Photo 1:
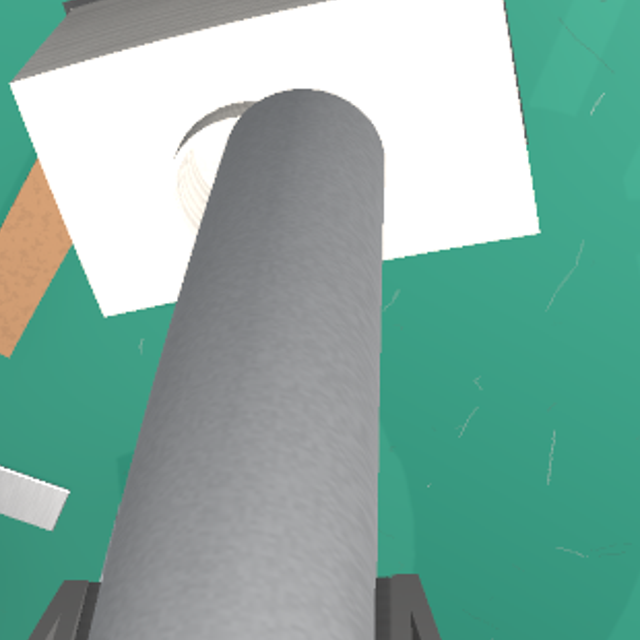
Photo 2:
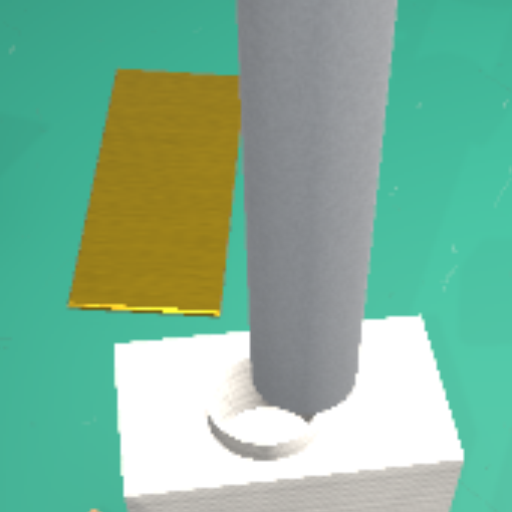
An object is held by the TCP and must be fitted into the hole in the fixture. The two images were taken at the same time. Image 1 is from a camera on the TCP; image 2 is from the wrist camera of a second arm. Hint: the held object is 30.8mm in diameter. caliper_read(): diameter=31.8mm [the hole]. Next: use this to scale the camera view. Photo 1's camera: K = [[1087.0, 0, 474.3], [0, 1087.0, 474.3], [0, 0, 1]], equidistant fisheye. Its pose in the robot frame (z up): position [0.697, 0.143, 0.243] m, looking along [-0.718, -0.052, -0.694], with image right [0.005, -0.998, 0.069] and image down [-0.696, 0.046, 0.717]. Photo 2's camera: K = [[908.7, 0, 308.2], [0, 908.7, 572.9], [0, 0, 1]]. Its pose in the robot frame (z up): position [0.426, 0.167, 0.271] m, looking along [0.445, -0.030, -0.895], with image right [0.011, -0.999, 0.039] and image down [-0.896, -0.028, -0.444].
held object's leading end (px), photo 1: (304,162)
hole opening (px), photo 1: (253,197)
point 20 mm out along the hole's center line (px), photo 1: (240,247)
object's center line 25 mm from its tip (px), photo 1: (293,226)
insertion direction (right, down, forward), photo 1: [-0.06, -0.67, 0.74]
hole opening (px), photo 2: (265,396)
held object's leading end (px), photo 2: (304,373)
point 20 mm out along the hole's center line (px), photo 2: (264,346)
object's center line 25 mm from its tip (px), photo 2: (306,308)
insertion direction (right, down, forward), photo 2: [-0.03, 0.51, 0.86]
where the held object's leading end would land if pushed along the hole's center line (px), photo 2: (304,377)
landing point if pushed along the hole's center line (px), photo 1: (305,159)
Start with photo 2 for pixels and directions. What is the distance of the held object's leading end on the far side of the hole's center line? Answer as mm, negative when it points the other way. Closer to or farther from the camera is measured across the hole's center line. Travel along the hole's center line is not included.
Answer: 8
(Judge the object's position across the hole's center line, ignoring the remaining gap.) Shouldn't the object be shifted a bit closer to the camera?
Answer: Yes
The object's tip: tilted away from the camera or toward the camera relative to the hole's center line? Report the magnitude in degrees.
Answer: 0 degrees
